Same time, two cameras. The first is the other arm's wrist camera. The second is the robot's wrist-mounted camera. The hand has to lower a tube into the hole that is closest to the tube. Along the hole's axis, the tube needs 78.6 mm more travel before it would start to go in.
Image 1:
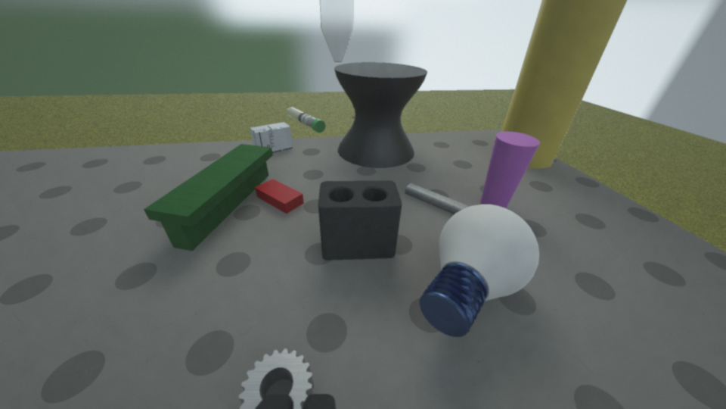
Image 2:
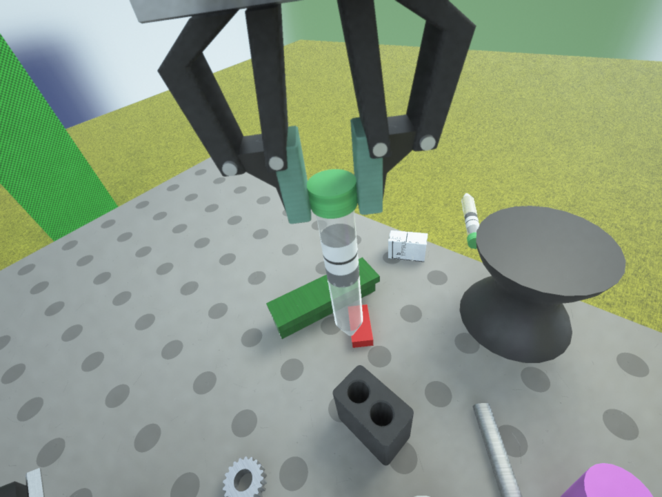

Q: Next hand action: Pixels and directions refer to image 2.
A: It's lined up and straight, so push it straight in.
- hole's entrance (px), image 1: (341, 194)
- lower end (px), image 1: (338, 61)
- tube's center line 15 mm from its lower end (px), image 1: (337, 25)
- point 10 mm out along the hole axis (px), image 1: (340, 181)
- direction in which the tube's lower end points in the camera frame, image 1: [-0.03, 0.83, 0.56]
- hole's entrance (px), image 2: (358, 391)
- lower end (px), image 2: (350, 332)
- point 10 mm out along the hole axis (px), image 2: (357, 385)
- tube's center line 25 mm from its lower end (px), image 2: (347, 306)
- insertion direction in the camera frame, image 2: [0.11, 0.72, 0.68]
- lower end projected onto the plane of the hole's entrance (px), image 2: (358, 391)
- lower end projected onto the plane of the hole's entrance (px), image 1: (340, 194)
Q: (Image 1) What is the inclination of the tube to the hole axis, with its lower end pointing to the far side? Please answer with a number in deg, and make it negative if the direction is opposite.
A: 0
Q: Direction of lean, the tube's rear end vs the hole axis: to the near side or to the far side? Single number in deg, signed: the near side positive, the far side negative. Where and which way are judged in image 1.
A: 0
